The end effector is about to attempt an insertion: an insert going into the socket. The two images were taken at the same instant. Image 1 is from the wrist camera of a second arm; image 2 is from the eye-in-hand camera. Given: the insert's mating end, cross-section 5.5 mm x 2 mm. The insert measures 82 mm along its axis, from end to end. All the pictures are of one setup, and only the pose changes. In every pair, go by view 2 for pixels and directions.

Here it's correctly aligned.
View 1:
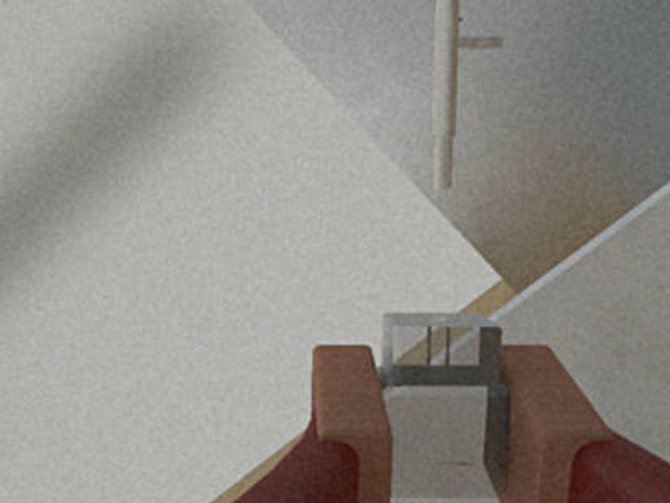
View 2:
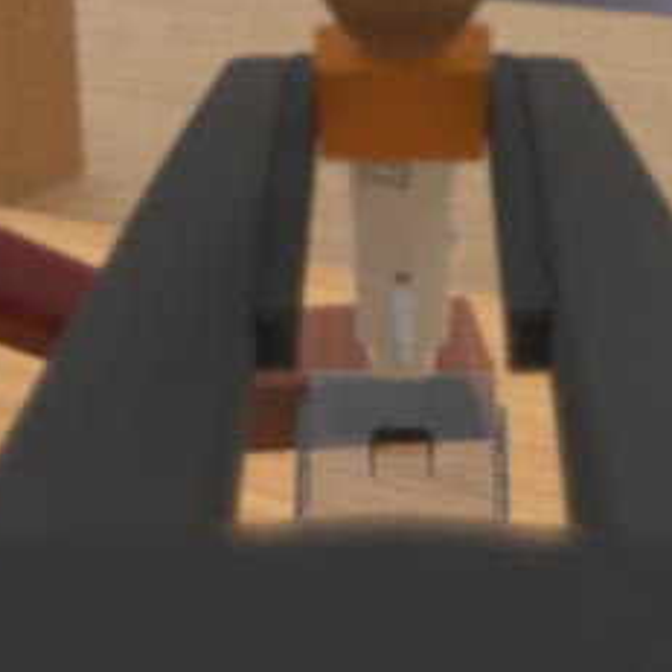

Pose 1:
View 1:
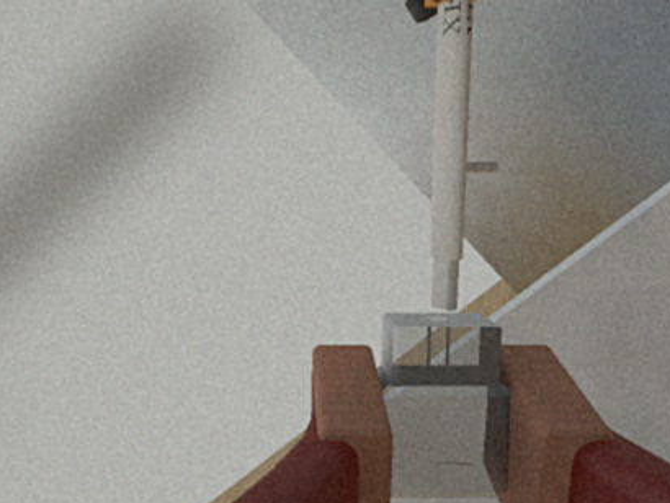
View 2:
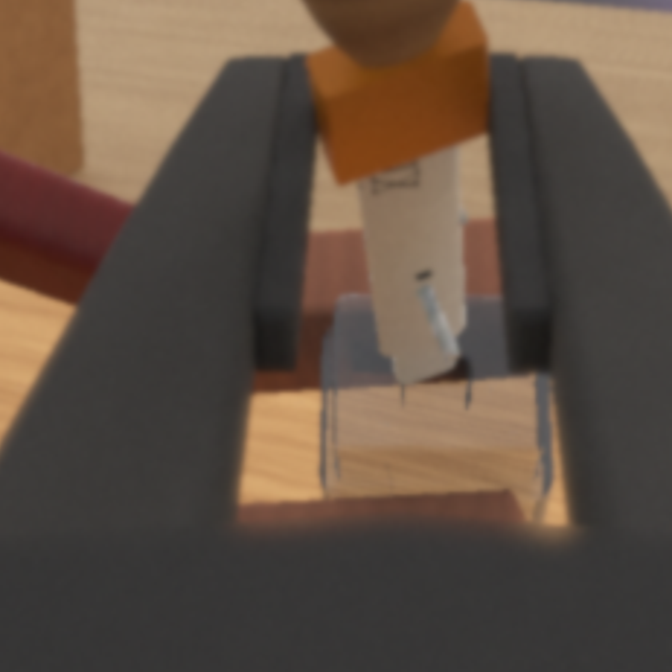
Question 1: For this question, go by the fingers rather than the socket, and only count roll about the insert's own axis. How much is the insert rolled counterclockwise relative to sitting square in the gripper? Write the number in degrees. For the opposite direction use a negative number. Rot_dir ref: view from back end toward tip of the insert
21
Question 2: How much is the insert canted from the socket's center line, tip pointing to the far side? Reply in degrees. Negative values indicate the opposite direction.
0
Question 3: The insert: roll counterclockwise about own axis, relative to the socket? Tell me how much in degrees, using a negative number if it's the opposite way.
21
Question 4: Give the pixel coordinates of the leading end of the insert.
[425, 367]

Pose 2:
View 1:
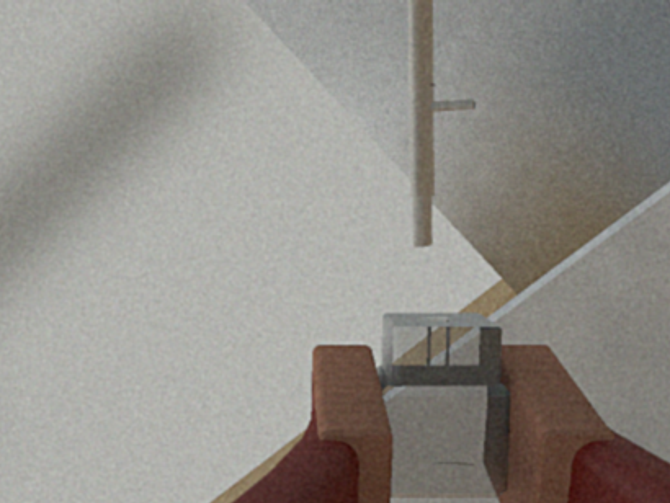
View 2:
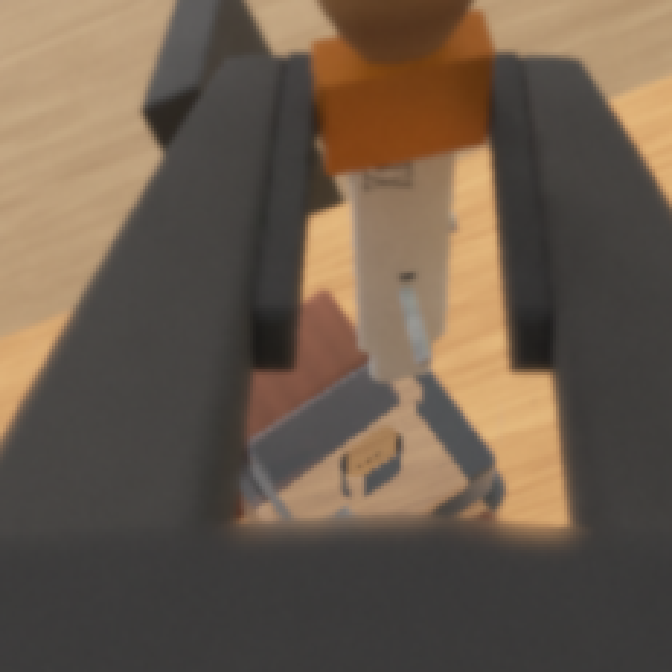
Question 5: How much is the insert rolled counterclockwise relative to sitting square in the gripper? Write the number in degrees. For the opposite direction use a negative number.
13
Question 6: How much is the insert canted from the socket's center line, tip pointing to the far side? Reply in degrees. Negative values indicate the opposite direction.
-2
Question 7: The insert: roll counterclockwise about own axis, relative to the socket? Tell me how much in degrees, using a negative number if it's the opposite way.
-22
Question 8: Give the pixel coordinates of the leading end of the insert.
[401, 369]

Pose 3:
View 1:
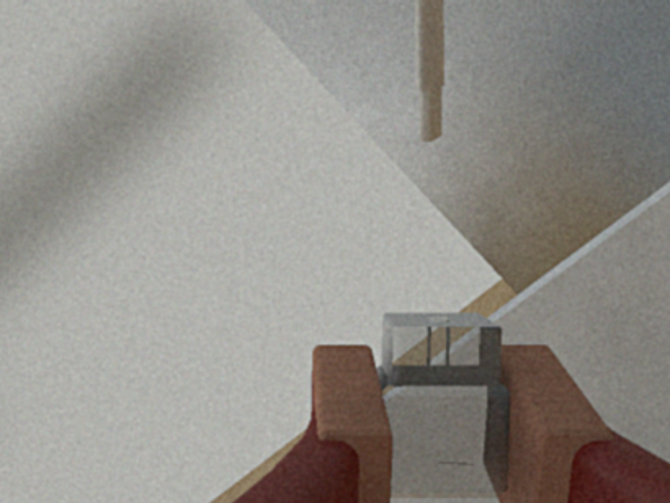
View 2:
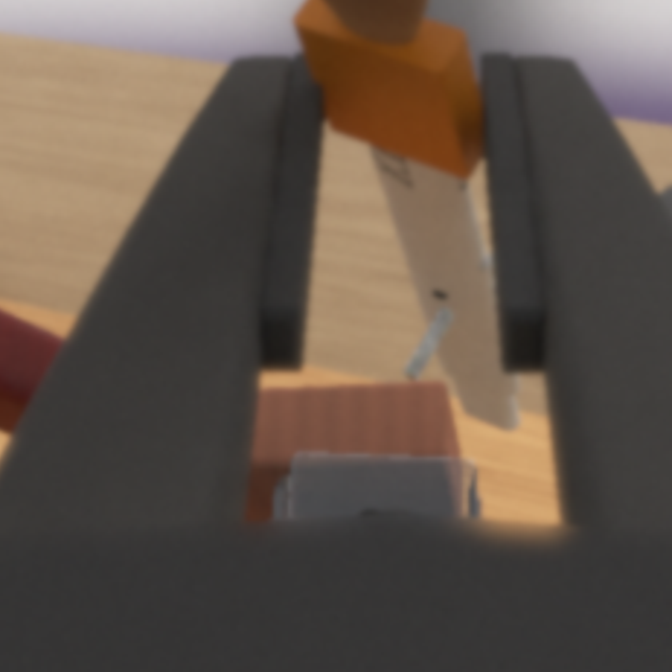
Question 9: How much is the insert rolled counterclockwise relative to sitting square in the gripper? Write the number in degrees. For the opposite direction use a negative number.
-29
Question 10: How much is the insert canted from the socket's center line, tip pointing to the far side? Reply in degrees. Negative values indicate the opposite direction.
0
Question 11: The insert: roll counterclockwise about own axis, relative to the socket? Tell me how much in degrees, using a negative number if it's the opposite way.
-29
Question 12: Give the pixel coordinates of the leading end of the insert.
[491, 414]

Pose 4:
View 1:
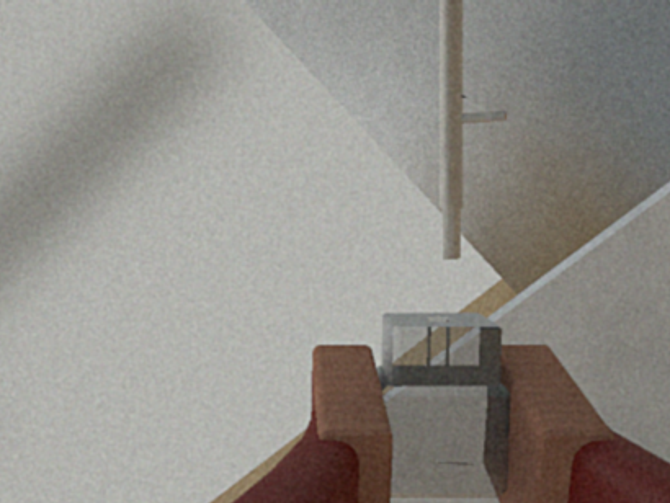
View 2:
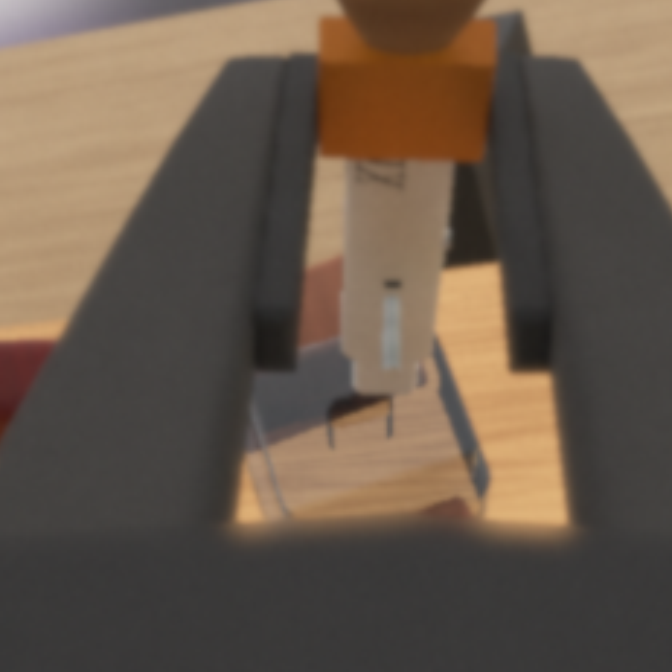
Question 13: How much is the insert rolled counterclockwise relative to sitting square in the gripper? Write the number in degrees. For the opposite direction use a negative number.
0
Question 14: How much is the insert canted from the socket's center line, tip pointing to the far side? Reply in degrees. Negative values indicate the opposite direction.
-2
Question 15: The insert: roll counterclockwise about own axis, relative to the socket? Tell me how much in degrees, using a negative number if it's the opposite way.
-19
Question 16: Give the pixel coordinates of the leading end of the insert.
[384, 384]
